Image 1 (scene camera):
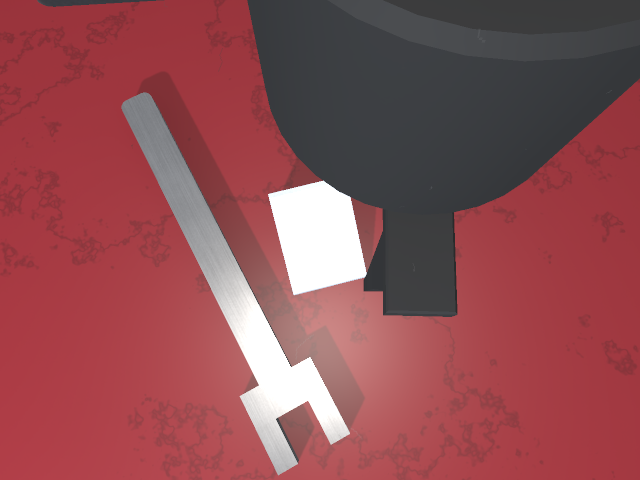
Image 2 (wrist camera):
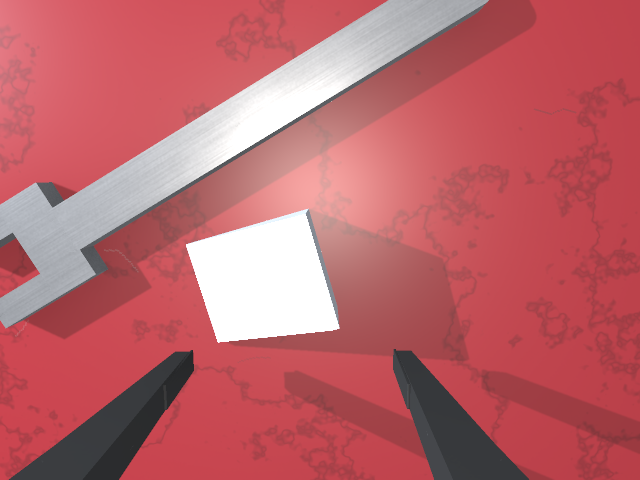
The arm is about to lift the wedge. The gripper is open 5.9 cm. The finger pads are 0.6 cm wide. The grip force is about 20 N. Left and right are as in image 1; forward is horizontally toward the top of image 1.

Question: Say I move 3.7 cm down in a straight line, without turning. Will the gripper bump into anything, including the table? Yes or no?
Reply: Yes
